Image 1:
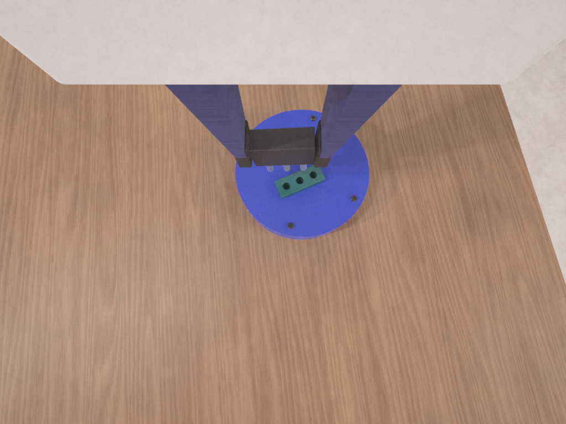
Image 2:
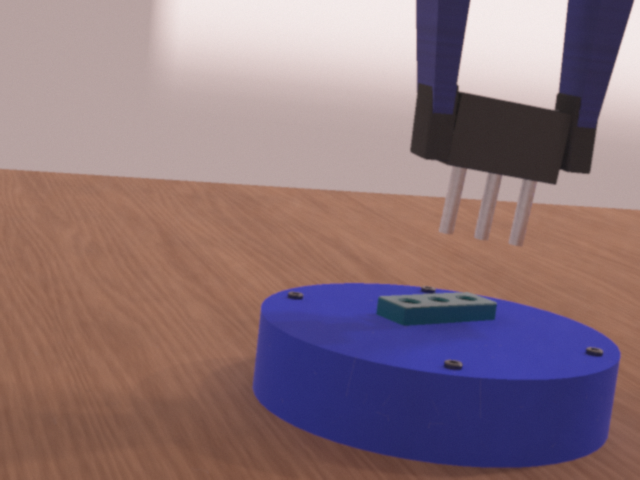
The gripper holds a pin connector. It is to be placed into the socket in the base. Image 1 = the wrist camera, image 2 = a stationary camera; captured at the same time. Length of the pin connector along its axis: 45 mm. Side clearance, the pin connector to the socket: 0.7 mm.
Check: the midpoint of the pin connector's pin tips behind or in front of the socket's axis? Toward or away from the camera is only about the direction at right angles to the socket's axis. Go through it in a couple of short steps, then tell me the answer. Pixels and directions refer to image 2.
Image 2: tip at (480, 238), socket at (438, 299)
Image 1: tip at (286, 168), socket at (300, 180)
Let g be the gap along the axis, d the offset away from image 2's camera, and s the offset to the right in image 2
s ≈ 10.9 mm
In image 2 it looks 21.1 mm out along the axis: 0.98 g + 0.21 d = 21.1
In image 1 it looks 6.4 mm out along the axis: 0.33 g - 0.94 d + 0.11 s = 6.4
Solving: g = 21.1 mm, d = 1.9 mm
Answer: Behind
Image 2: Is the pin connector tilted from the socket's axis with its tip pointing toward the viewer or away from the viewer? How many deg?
2° toward
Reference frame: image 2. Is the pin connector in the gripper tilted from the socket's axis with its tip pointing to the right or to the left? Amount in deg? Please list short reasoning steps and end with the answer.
Tip at (480, 238)
30 mm back along its center line: (500, 147)
If it were straight, that would be at (493, 146)
The difference has a component of 7.6 px to the right
At about 3.17 px/mm, that's 7.6 / 3.17 = 2.4 mm
Its rear end leans asin(2.4 / 30) = 5° that way, so its tip points to the left
Answer: 5° left
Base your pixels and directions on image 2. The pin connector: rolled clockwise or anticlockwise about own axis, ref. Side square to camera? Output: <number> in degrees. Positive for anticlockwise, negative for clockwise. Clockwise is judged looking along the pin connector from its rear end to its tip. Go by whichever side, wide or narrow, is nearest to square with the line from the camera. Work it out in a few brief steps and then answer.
Across its tip, its midline runs from (439, 231) to (521, 245)
Square to the camera, that would run from (437, 229) to (524, 248)
So it's rolled about 20° anticlockwise
Answer: 20
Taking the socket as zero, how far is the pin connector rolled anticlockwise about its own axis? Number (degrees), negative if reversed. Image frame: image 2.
-24
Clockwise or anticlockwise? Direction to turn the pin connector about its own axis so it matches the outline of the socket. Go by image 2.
Anticlockwise
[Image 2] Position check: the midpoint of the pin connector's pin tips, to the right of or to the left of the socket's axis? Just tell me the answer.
Right
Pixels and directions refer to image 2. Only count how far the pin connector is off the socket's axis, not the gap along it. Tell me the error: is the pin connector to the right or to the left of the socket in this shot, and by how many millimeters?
To the right, 10.9 millimeters
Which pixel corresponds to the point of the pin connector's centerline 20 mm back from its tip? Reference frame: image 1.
(284, 157)
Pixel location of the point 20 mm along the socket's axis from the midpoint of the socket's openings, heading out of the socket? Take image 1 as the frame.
(301, 171)
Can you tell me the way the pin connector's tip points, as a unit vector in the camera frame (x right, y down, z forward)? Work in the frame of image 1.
[0.09, 0.18, 0.98]
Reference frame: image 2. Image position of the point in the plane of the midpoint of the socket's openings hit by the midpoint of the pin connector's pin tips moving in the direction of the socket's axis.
(472, 302)
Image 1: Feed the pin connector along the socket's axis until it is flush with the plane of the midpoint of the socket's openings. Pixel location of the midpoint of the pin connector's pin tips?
(286, 178)
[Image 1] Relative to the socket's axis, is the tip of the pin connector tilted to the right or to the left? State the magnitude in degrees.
5° right
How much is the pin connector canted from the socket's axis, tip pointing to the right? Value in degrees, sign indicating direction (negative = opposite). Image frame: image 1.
5
